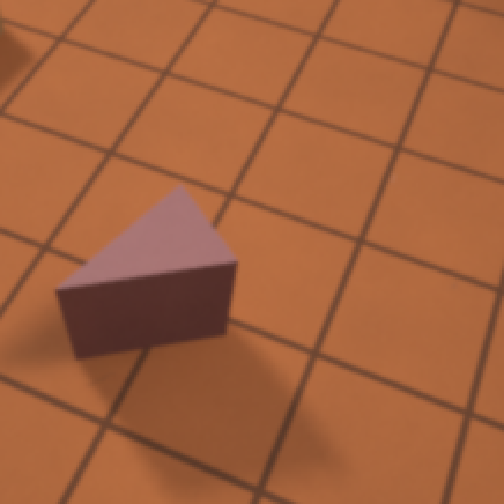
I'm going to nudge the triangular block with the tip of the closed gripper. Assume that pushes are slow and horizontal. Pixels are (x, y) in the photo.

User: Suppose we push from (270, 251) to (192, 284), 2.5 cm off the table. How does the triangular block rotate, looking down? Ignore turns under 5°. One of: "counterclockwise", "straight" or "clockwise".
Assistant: clockwise
